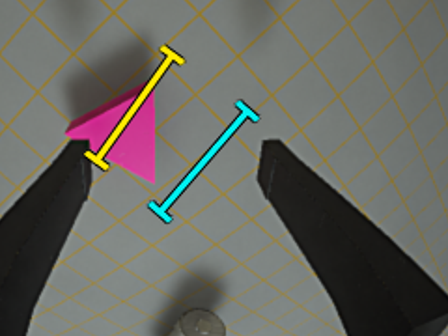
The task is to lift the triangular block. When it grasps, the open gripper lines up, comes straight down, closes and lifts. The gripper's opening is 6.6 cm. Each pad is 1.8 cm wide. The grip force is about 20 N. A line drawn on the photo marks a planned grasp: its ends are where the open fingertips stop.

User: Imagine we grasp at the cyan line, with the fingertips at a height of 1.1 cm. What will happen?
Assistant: The fingers miss it, and close on air.
